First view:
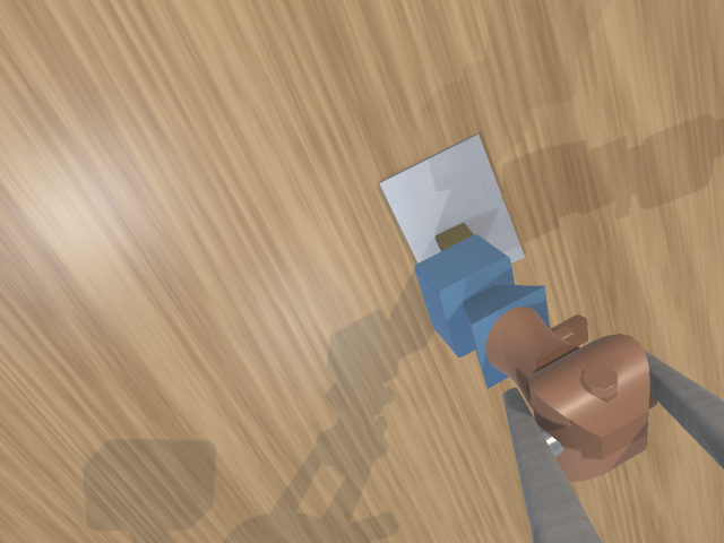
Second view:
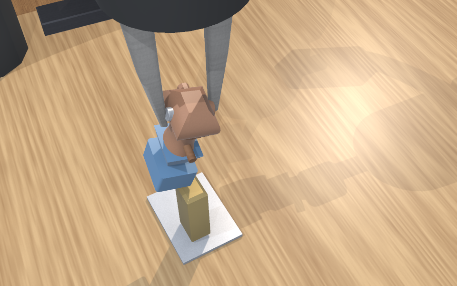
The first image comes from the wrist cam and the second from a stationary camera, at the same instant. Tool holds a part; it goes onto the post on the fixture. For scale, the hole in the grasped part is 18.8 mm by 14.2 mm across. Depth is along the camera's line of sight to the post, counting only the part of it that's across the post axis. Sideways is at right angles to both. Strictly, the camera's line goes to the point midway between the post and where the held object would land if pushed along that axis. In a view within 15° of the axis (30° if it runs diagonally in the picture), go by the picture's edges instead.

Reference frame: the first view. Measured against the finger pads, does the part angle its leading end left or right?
Left

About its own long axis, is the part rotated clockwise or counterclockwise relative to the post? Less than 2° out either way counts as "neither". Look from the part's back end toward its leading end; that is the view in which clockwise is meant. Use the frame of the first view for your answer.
Clockwise

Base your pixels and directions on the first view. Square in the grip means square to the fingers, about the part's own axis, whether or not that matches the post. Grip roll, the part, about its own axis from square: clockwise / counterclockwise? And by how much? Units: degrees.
Clockwise, 1°

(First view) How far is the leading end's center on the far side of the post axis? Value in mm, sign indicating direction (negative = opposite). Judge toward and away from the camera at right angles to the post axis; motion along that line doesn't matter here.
-13.8

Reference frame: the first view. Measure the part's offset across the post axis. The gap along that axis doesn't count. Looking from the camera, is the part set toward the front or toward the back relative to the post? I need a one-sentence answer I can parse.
It is set toward the front.

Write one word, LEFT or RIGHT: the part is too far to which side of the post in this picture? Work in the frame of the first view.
LEFT

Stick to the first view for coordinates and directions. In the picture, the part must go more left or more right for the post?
More right

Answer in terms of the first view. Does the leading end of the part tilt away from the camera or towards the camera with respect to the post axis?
Towards

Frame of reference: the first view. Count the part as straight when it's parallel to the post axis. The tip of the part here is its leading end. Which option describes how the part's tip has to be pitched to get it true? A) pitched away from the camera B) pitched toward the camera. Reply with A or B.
A

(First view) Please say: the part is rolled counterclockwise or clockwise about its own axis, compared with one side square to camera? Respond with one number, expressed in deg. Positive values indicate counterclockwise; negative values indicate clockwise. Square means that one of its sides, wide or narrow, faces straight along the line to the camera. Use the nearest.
-24

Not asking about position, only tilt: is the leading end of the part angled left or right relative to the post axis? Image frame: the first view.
Left
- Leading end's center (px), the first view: [454, 283]
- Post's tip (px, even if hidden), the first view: [487, 294]
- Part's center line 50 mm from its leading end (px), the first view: [567, 389]
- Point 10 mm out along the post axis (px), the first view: [497, 308]
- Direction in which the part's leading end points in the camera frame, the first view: [-0.34, -0.46, 0.82]
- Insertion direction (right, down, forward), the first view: [-0.04, -0.39, 0.92]
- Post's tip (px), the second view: [190, 186]
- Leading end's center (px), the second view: [167, 169]
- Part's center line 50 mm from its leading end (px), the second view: [187, 120]
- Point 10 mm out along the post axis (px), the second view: [189, 176]
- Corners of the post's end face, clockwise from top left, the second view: [176, 181], [193, 173], [205, 192], [188, 200]
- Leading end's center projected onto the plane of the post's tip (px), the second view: [168, 177]
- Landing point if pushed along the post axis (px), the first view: [449, 273]

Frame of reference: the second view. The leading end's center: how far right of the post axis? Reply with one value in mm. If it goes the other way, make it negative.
-12.4

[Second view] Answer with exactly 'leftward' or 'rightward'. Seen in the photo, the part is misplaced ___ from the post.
leftward
